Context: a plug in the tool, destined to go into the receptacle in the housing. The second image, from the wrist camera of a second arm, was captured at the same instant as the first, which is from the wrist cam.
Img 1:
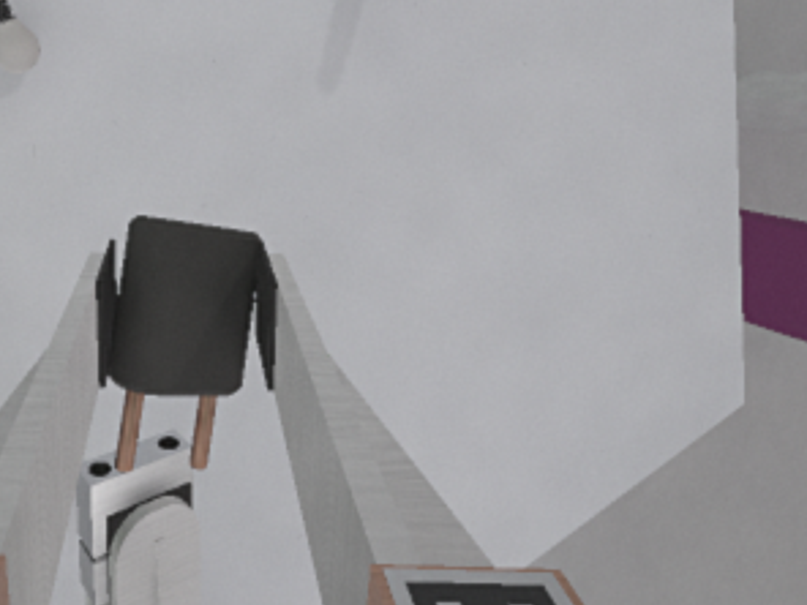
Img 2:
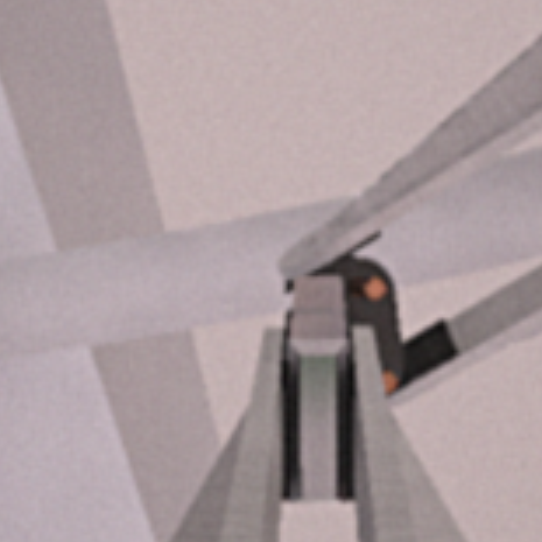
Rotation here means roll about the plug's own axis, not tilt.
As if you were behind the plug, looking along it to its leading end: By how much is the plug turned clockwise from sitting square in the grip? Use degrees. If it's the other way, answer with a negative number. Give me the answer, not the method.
-29

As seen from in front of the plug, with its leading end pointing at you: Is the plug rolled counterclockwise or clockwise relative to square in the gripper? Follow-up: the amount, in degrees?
clockwise, 29°

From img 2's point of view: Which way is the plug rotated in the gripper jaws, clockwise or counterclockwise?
clockwise

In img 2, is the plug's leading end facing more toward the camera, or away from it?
toward

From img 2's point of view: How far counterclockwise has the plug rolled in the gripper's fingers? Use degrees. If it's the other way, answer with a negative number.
-29
